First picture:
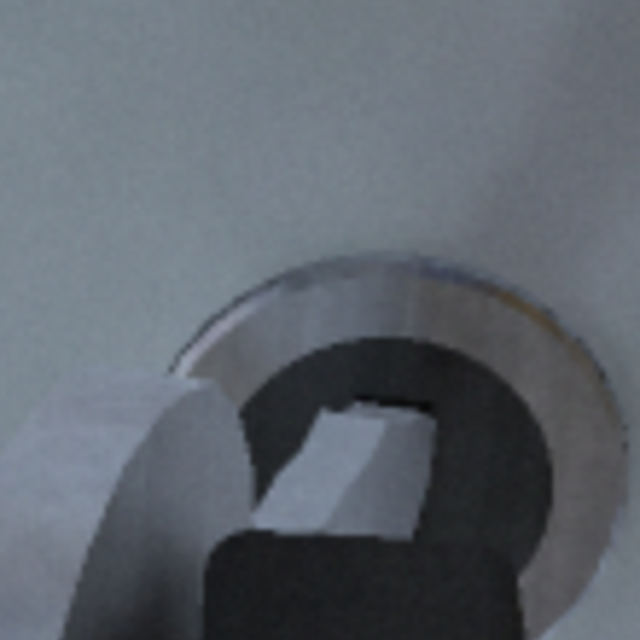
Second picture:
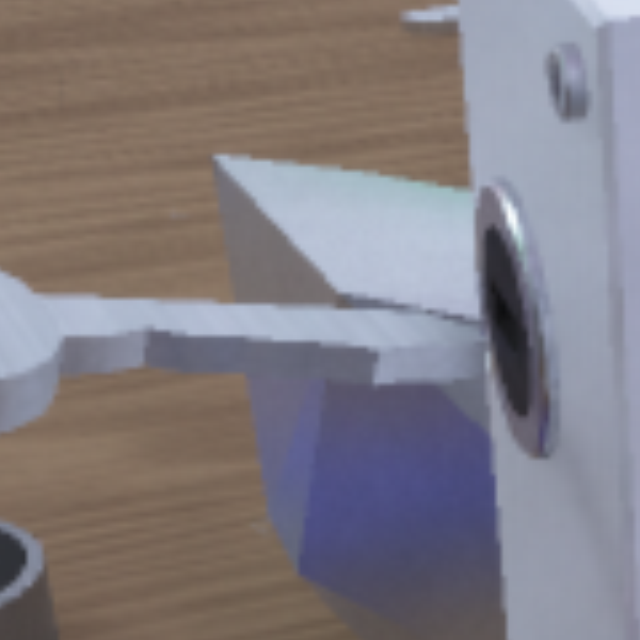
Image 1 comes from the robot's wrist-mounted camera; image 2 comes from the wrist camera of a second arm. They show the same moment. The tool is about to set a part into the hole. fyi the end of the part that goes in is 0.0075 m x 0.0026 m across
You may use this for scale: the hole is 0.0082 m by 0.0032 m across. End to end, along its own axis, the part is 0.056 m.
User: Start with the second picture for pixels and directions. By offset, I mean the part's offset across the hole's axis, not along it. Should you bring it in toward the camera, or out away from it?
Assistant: Out away from it

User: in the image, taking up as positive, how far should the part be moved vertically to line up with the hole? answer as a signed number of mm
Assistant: +1.8 mm

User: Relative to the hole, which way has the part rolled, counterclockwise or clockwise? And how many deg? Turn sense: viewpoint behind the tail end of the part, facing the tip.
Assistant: counterclockwise, 1 degree

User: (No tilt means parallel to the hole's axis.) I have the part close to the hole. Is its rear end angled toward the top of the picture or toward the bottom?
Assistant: Top

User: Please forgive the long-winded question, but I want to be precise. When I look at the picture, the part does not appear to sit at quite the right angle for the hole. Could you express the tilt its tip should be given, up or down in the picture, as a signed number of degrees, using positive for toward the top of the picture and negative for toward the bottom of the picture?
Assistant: +10°

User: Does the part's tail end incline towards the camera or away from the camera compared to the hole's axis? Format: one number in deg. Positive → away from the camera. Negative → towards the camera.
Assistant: -16

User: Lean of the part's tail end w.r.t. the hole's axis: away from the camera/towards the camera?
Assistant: towards

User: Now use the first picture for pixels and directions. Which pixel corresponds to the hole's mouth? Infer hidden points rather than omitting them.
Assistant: [383, 489]

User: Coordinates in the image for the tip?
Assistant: [400, 443]

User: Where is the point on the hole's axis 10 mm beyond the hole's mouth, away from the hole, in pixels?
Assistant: [390, 610]

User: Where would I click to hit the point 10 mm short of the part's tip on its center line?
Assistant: [339, 513]

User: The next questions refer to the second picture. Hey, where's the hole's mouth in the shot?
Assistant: [506, 321]

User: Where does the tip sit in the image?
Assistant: [478, 351]

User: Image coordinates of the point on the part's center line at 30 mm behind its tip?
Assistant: [47, 335]

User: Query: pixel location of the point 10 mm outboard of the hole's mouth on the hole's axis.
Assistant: [365, 343]

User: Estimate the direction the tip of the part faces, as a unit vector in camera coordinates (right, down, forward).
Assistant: [0.84, -0.03, 0.54]

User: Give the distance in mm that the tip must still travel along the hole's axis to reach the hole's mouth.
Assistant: 2.8 mm

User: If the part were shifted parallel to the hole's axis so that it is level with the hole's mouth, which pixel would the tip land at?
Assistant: [519, 345]

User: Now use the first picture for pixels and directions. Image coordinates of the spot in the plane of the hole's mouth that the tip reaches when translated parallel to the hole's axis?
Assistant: [398, 410]
